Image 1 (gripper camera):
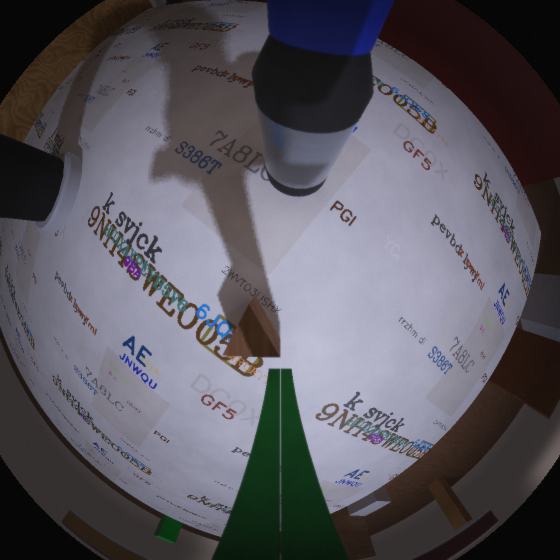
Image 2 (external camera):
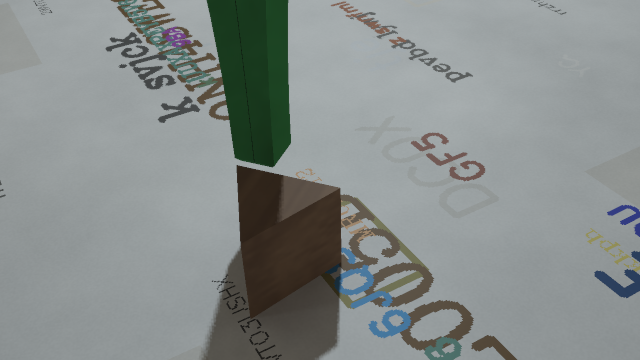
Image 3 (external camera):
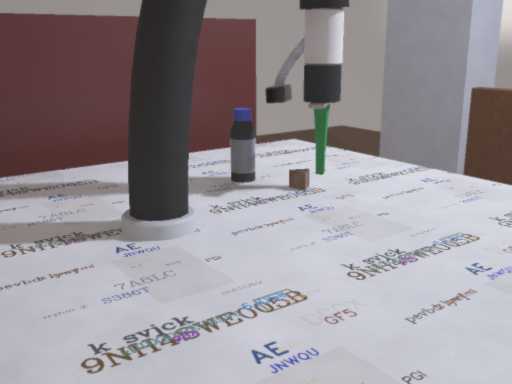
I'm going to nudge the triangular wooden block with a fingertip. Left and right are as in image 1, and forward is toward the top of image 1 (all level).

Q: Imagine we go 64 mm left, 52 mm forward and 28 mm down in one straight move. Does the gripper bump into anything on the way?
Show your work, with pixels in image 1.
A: Path of the gripper's tip: (280, 376) to (189, 282)
Height above the table: 20 mm to -8 mm
After 18 mm, a finger hits the triangular wooden block at (268, 356).
Answer: Yes
